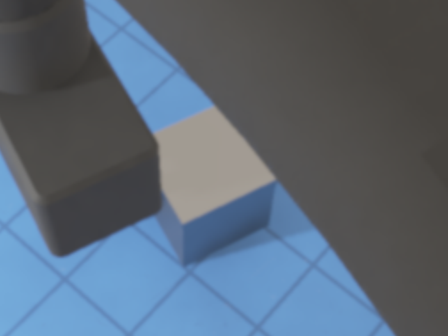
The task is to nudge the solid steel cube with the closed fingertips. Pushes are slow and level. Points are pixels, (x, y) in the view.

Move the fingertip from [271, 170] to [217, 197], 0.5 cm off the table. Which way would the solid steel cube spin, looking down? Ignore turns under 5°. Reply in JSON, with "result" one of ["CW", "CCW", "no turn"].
{"result": "no turn"}
